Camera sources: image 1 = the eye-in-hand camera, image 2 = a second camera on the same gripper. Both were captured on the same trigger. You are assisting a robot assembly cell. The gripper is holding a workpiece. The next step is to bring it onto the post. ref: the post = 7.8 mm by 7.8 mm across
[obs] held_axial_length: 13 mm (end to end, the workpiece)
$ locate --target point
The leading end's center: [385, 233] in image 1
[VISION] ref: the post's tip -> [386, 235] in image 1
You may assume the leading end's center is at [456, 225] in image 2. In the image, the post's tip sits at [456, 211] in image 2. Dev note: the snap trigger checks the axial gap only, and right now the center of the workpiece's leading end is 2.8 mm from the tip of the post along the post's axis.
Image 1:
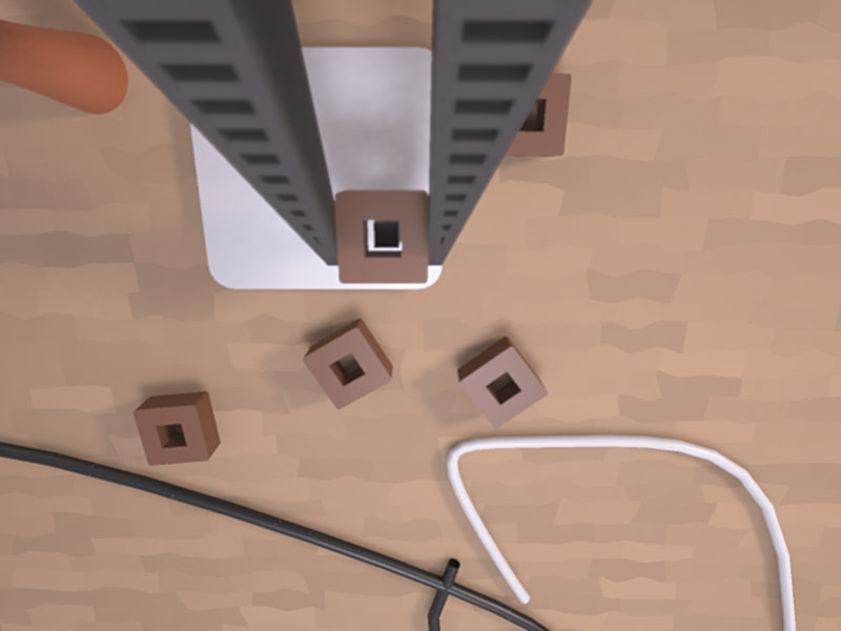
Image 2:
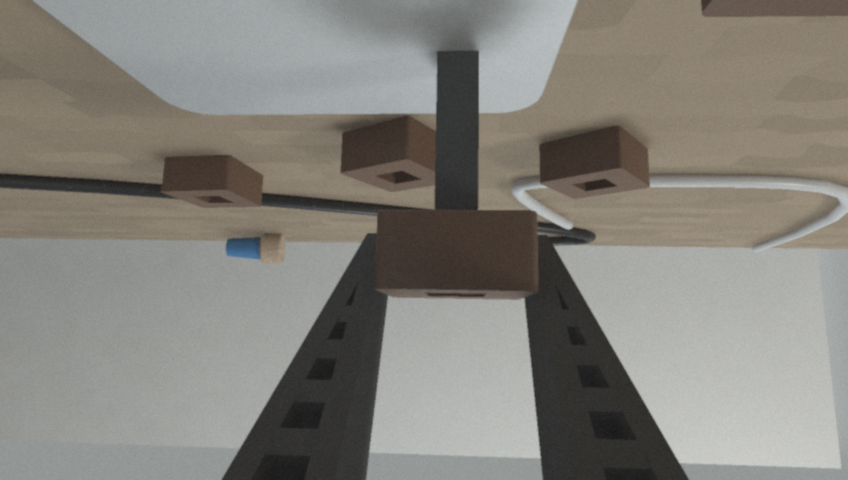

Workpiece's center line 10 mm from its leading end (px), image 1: [383, 237]
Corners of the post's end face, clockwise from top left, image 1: [373, 222], [398, 222], [399, 248], [373, 248]
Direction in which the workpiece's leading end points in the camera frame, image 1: [0.00, -0.29, 0.96]
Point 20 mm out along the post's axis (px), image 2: [455, 321]
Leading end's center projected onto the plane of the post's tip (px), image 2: [456, 210]
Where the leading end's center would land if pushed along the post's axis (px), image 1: [386, 232]

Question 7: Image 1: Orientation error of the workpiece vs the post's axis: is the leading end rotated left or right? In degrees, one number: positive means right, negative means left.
0

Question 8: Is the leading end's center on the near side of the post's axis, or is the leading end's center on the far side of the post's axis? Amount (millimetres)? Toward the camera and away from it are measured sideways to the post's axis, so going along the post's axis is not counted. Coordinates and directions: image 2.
1.0 mm to the near side

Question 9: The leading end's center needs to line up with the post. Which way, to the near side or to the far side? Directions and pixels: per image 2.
Far side

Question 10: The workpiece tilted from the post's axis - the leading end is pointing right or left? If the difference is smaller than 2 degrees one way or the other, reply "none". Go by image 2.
none
